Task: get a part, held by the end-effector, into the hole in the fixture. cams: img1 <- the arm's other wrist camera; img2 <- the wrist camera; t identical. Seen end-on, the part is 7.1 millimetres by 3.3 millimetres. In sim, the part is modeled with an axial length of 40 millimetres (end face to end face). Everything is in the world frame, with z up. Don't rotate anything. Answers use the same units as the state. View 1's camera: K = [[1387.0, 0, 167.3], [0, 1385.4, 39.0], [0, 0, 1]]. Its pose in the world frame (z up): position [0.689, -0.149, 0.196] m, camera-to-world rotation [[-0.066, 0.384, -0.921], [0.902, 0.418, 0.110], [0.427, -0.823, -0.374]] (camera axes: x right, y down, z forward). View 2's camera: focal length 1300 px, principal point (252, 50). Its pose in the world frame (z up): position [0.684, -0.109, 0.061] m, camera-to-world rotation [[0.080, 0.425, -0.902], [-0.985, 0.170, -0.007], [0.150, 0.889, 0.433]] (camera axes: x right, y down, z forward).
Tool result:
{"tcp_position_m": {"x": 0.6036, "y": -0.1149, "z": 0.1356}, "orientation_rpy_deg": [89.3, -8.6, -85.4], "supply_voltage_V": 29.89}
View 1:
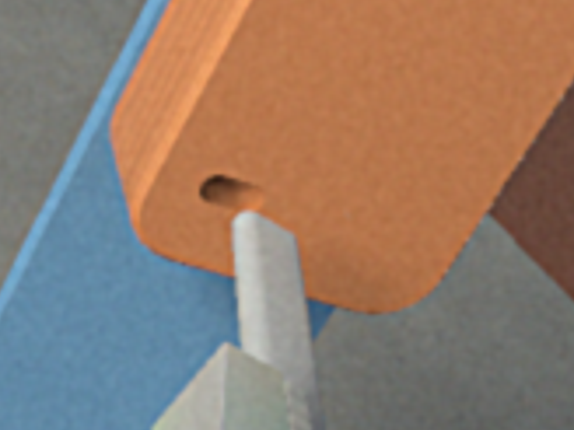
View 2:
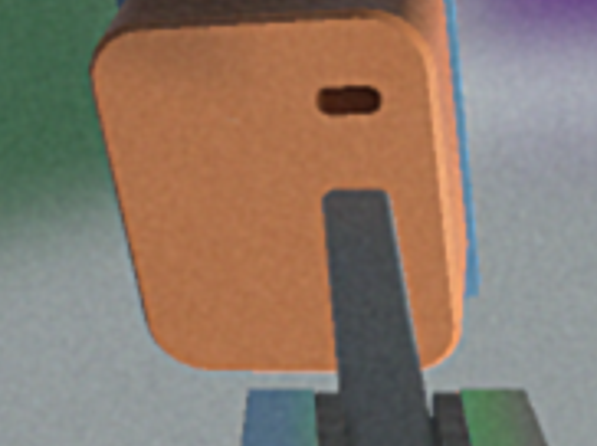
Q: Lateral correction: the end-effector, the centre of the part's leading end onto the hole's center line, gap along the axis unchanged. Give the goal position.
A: {"x": 0.6031, "y": -0.1130, "z": 0.1313}
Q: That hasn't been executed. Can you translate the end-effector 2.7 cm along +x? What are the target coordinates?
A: {"x": 0.6306, "y": -0.1149, "z": 0.1356}
